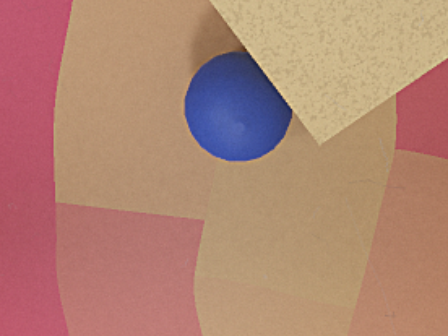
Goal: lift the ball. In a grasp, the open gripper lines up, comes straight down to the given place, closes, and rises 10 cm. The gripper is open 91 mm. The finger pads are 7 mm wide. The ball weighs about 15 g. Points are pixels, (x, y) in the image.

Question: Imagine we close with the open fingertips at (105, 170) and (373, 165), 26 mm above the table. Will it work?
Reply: No
